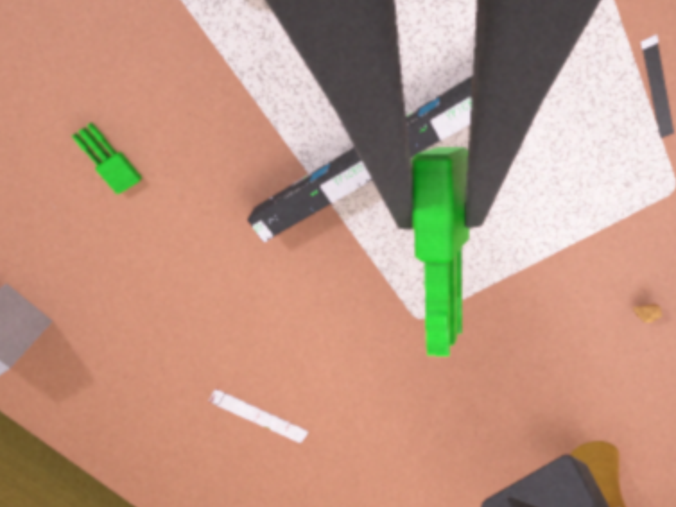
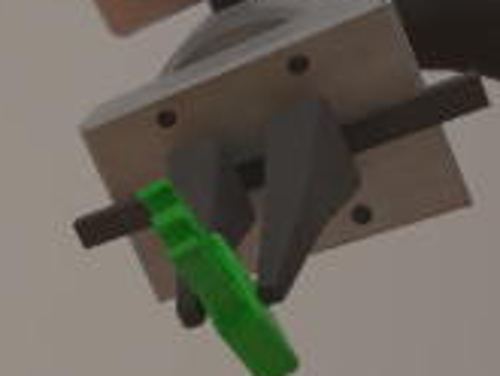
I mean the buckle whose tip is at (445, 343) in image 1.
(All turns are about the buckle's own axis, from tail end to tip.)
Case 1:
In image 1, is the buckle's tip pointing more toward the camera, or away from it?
Away

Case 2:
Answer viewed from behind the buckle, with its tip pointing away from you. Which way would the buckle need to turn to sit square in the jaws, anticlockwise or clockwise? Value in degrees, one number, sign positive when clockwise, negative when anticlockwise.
-13
